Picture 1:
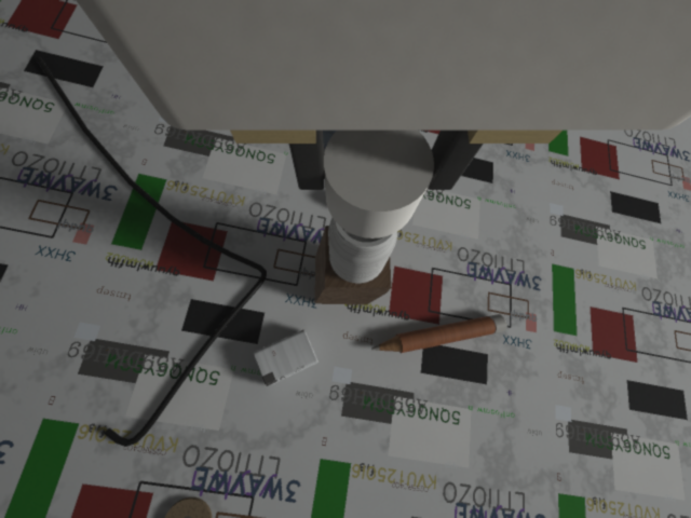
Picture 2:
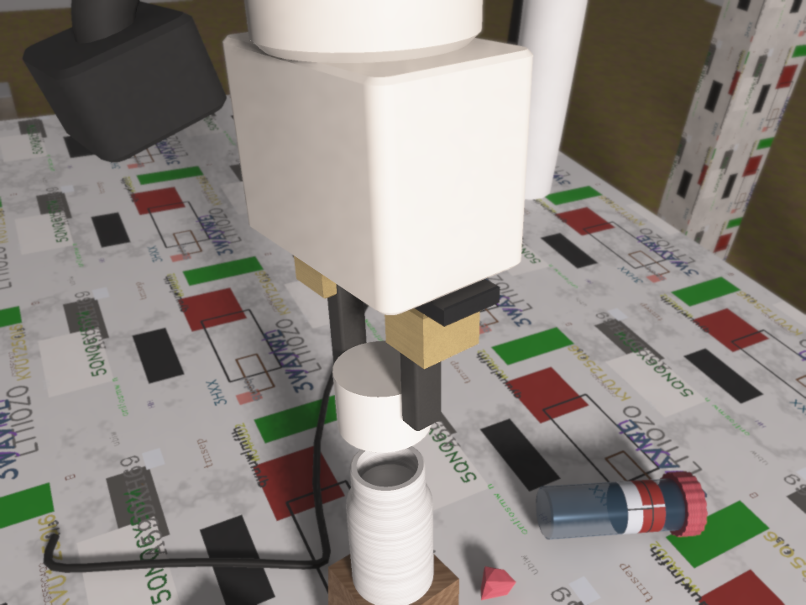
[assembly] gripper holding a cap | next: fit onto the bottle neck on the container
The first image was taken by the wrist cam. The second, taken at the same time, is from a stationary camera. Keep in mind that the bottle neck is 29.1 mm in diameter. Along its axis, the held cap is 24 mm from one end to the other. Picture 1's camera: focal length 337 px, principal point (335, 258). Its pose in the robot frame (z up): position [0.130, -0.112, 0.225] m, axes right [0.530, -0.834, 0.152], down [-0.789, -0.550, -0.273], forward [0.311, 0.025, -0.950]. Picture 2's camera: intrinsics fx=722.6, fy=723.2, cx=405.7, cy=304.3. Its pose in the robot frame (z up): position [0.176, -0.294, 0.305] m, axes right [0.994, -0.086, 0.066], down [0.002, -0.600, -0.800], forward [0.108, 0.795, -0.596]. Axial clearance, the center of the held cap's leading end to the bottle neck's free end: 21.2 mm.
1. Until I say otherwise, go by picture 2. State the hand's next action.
It's lined up and straight, so push it straight on.
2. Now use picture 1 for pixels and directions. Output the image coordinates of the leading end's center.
(370, 195)
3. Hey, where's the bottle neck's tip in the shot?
(366, 217)
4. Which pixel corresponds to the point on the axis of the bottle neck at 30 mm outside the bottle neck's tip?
(373, 184)
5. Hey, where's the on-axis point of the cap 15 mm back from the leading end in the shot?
(375, 175)
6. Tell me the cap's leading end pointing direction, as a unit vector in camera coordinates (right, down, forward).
[0.00, 0.28, 0.96]
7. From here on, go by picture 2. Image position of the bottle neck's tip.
(387, 464)
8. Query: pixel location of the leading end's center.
(384, 421)
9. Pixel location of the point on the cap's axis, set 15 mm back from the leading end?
(382, 388)
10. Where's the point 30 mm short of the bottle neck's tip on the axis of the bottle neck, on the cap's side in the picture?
(384, 402)
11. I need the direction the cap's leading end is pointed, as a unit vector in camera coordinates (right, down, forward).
[0.03, 0.87, 0.50]
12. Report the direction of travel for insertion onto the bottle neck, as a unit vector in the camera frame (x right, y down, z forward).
[0.03, 0.87, 0.50]
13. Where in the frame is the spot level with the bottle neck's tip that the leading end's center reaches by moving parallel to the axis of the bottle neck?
(386, 464)
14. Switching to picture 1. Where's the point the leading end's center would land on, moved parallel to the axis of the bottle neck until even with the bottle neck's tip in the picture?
(366, 217)
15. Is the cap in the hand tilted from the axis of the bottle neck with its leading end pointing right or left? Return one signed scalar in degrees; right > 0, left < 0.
0.0
